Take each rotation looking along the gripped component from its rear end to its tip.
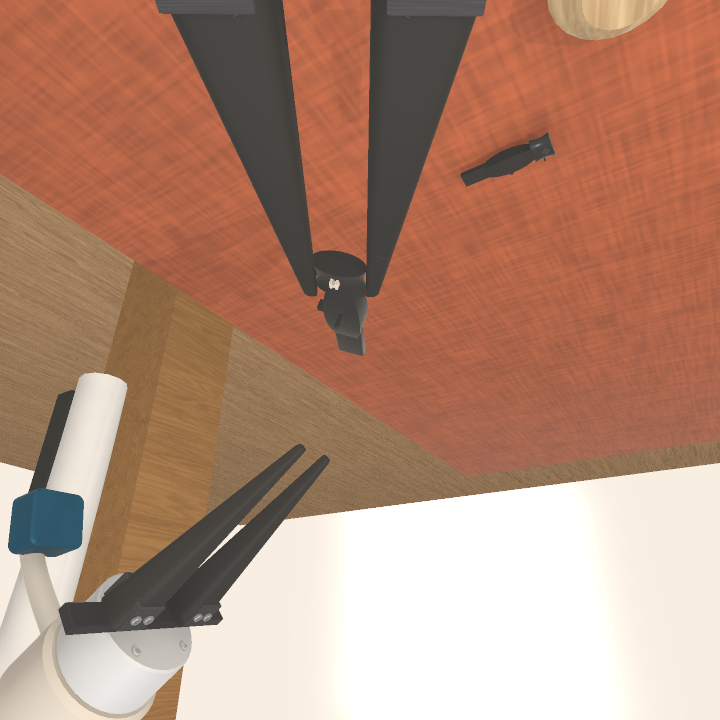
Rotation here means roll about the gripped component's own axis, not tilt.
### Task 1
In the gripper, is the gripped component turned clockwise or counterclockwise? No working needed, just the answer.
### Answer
clockwise
